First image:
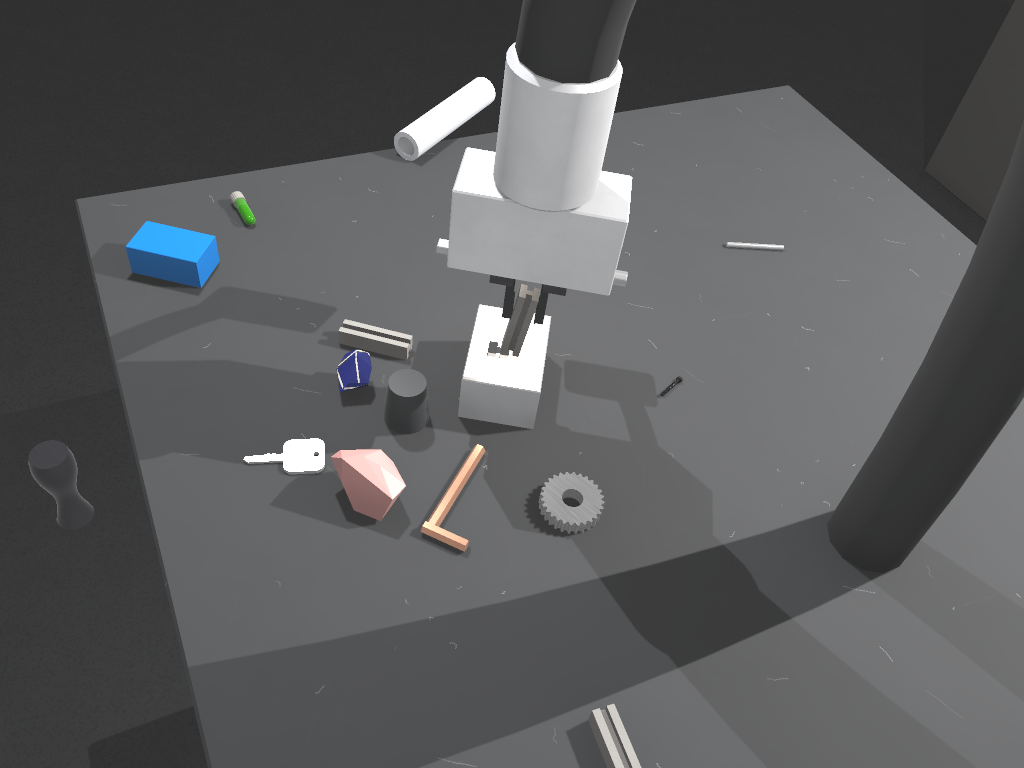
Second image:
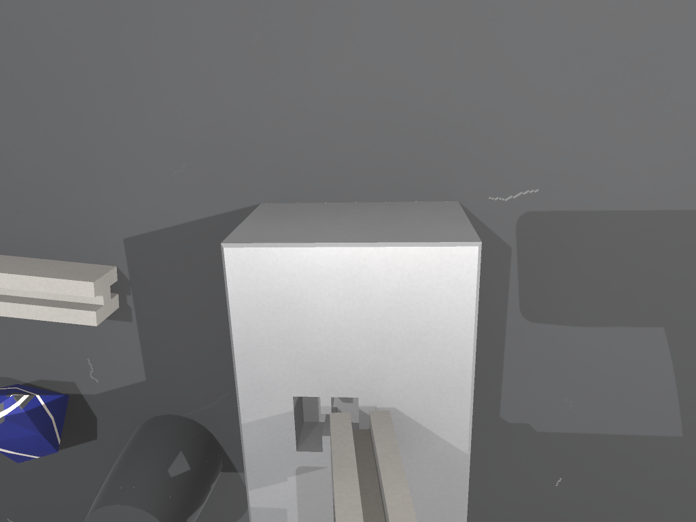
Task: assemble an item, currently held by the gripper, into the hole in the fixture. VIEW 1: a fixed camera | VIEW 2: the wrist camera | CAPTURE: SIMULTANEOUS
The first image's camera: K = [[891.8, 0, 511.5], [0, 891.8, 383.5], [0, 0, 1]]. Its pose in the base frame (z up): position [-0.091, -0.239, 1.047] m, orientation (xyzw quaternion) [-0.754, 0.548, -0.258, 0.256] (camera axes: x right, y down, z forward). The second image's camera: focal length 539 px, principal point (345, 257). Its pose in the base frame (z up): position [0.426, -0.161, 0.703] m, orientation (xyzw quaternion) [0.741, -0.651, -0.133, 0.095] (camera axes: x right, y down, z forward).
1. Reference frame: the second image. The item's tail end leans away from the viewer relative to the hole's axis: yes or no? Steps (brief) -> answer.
If it were straight, the item would be seen about 37° from end-on
It's seen about 35° from end-on
Its tail end leans 37 - 35 = 2° toward the viewer, so its tip points away from the viewer
=> No
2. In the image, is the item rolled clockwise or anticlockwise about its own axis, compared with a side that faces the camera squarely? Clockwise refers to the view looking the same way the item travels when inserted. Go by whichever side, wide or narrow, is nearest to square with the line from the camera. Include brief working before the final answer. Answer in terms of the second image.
Across its tip, its midline runs from (330, 438) to (389, 436)
Square to the camera, that would run from (330, 441) to (389, 433)
So it's rolled about 7° clockwise
=> Clockwise
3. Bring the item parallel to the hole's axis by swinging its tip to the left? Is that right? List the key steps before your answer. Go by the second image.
Tip at (359, 437)
20 mm back along its center line: (368, 500)
If it were straight, that would be at (354, 503)
The difference has a component of 13.4 px to the right
At about 5.22 px/mm, that's 13.4 / 5.22 = 2.6 mm
Its tail end leans asin(2.6 / 20) = 7° that way, so its tip points to the left
=> No
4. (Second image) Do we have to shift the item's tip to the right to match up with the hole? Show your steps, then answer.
Tip at (359, 437), hole at (326, 425)
Gap along the axis ≈ 4.0 mm
Pushed straight in, it lands at (360, 426)
Its miss has a component of 33.9 px to the right
Scale that way ≈ 4.26 px/mm
Offset = 33.9 / 4.26 = 8.0 mm
=> No
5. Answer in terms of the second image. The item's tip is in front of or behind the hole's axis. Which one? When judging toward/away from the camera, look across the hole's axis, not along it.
In front
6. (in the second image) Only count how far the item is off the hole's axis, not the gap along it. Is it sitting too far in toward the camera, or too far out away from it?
Too far in toward the camera
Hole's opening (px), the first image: (498, 350)
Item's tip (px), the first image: (510, 348)
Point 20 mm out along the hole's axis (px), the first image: (501, 330)
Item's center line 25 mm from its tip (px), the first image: (519, 323)
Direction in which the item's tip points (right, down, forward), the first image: [-0.24, 0.66, 0.71]
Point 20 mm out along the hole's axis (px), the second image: (316, 485)
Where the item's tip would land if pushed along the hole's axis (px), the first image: (509, 352)
